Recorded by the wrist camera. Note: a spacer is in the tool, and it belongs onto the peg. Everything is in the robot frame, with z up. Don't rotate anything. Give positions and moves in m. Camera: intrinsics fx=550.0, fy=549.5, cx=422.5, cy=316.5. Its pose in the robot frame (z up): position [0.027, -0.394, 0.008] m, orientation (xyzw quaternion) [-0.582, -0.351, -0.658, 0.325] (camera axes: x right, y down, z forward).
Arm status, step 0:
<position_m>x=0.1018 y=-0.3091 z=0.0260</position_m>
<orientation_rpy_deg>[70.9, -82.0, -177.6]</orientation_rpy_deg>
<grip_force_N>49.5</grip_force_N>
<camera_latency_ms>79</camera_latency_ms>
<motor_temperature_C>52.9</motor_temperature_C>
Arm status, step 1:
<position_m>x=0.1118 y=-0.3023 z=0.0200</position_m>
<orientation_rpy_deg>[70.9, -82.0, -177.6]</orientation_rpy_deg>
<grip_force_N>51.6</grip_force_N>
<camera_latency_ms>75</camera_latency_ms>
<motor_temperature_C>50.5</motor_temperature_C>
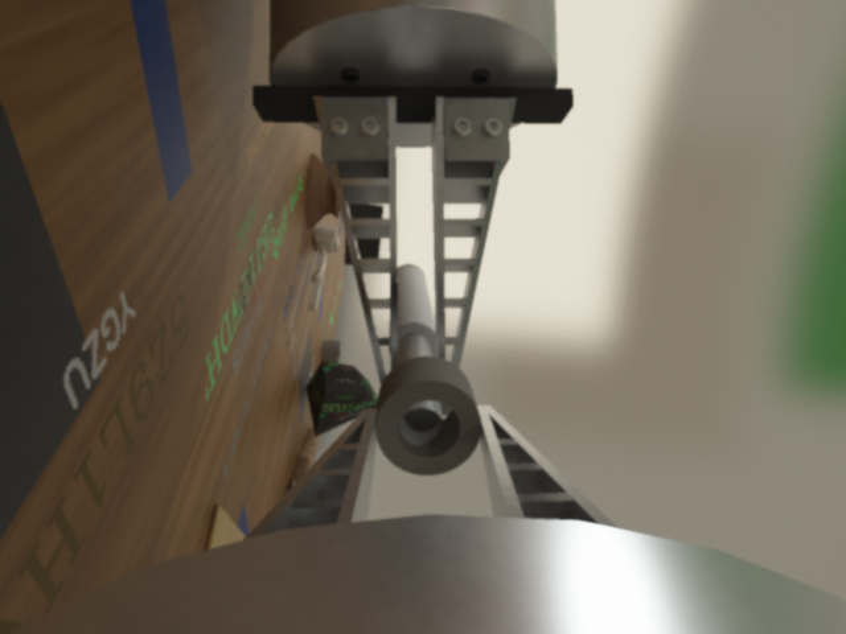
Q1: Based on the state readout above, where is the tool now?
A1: x=0.1118 y=-0.3023 z=0.0200

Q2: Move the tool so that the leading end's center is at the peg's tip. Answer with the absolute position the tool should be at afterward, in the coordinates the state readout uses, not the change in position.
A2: x=0.1190 y=-0.3042 z=0.0198
